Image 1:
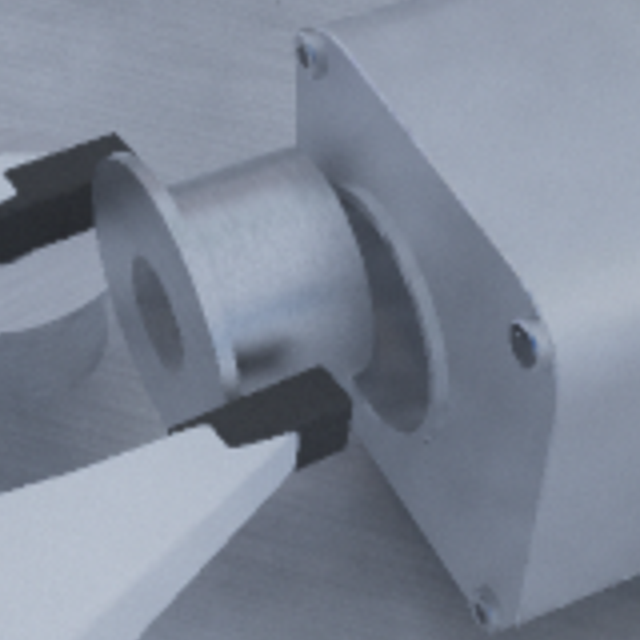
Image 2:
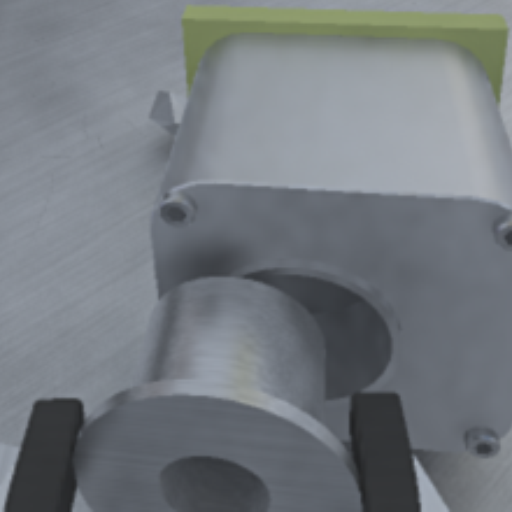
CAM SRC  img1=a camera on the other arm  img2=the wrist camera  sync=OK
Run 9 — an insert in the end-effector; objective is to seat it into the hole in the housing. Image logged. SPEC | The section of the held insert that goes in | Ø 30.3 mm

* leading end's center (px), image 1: [318, 261]
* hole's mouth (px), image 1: [369, 317]
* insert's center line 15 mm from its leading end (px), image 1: [211, 298]
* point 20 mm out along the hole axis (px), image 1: [224, 368]
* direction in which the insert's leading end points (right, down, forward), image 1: [0.89, -0.35, 0.30]
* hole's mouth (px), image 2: [299, 341]
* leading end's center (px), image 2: [235, 341]
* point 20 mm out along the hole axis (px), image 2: [292, 472]
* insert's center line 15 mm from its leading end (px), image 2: [221, 436]
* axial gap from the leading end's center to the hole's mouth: 1.7 mm
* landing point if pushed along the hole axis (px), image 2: [236, 332]
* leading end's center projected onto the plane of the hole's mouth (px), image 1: [330, 256]

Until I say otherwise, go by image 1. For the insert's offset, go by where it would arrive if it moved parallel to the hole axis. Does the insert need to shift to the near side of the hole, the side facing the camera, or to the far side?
near

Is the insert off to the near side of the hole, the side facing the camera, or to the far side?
far

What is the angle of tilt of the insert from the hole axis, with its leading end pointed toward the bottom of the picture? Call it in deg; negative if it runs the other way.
0
